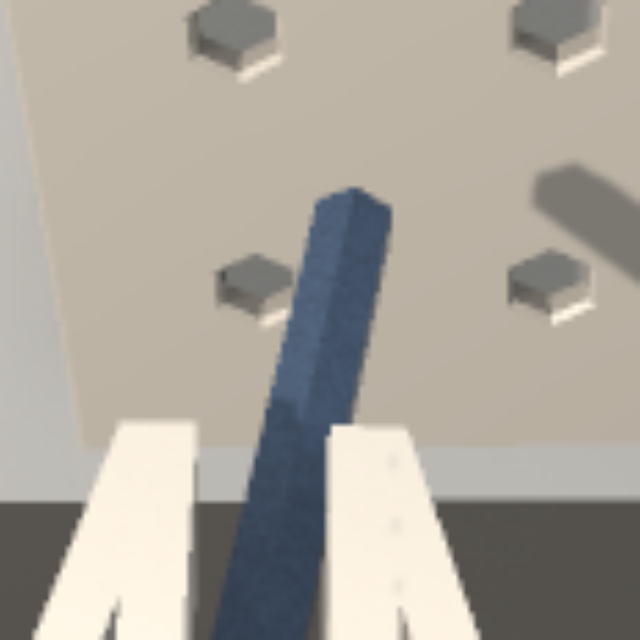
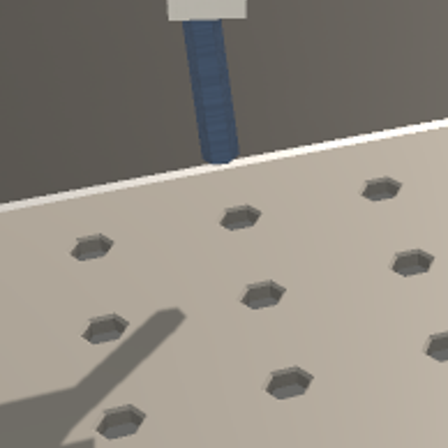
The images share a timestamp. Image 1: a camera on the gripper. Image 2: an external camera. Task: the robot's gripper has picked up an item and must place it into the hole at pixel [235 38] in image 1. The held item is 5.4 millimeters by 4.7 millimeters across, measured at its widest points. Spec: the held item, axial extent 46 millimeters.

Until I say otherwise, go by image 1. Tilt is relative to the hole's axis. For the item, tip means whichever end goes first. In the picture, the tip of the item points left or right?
right
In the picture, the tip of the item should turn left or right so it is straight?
left
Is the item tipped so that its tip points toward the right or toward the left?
Its tip points toward the right.
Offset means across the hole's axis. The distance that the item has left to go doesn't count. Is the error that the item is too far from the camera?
Yes
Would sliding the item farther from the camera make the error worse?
Yes
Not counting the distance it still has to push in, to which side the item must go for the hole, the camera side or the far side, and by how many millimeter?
To the camera side, 1 mm.
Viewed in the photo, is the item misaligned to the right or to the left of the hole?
Right
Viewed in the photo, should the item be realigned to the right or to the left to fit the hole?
Left
